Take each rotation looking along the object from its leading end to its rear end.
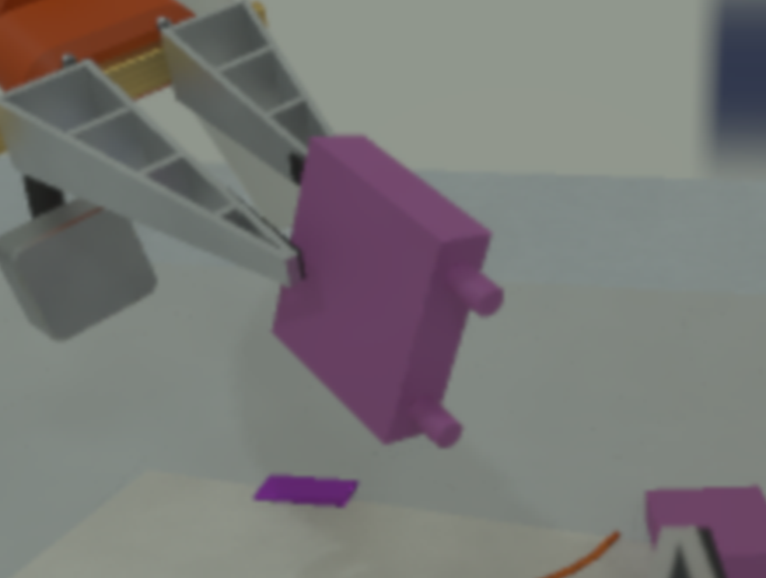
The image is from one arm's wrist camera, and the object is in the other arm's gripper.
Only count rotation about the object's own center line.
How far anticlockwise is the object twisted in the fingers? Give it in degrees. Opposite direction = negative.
-21
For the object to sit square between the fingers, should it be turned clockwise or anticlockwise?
Anticlockwise
